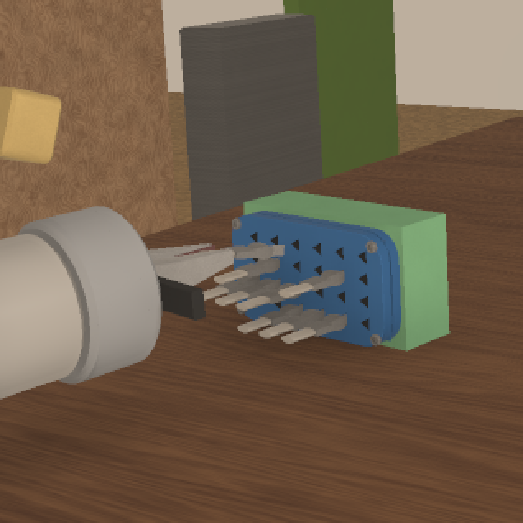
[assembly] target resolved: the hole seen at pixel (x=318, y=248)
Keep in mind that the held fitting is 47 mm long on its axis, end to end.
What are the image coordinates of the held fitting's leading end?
(281, 249)
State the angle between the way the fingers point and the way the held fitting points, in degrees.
10.2
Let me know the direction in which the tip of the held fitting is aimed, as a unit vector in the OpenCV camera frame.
[0.71, -0.01, 0.70]
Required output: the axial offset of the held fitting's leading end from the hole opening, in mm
28.6
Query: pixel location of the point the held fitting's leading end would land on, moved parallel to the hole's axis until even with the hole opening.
(321, 237)
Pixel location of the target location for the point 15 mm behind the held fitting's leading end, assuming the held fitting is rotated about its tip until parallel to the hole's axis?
(259, 255)
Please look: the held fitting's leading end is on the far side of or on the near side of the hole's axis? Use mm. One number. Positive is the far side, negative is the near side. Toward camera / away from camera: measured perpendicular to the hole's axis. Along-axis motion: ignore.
-5.1
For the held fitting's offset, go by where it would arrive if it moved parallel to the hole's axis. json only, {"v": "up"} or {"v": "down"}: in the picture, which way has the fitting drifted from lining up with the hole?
{"v": "up"}
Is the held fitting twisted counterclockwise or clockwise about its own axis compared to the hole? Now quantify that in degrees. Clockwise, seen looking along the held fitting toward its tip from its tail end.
Unclear from this view: probably between 19.0° clockwise and 32.0° counterclockwise. I'd look again from closer, or from another side.
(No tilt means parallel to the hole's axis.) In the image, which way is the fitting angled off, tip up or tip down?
Tip down
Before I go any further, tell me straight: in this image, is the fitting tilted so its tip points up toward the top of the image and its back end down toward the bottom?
No
